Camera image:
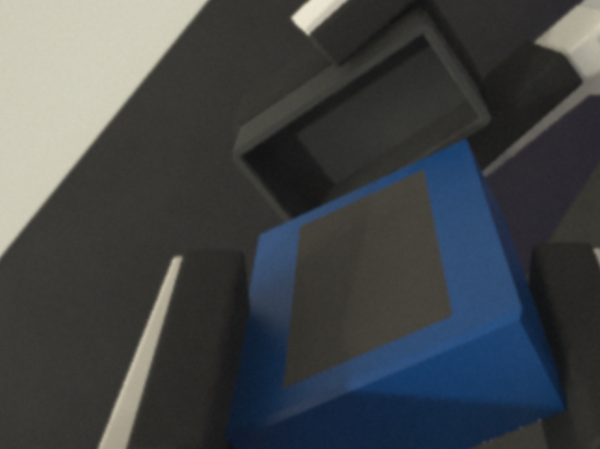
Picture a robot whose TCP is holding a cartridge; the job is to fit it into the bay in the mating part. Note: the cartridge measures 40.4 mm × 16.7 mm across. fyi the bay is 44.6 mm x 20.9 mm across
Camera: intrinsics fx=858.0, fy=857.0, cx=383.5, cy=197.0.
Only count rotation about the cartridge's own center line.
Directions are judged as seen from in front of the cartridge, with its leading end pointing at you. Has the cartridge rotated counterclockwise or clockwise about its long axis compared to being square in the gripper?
Clockwise
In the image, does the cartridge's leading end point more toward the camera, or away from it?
Away
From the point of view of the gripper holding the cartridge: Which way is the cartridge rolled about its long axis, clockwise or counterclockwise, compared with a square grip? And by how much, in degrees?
26 degrees counterclockwise
